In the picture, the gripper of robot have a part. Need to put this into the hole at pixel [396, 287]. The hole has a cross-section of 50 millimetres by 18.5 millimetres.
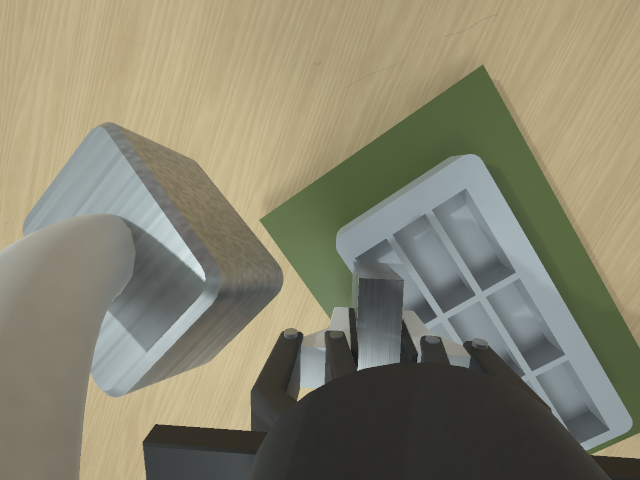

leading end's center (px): (367, 308)
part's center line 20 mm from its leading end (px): (370, 320)
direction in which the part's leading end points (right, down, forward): [0.06, -0.06, 1.00]
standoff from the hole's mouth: 3.9 mm
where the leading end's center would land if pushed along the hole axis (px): (366, 305)

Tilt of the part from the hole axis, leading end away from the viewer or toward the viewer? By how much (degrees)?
8° away

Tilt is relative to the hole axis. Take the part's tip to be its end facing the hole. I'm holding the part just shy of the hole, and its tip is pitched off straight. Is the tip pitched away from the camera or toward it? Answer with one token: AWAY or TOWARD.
AWAY

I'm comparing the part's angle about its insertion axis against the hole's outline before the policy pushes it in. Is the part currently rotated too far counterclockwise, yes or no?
No.

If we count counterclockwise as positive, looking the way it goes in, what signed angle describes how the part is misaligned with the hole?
-36°

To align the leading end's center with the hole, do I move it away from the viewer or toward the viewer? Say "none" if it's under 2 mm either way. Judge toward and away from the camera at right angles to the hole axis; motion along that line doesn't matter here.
toward

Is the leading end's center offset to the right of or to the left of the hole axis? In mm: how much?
17.6 mm left
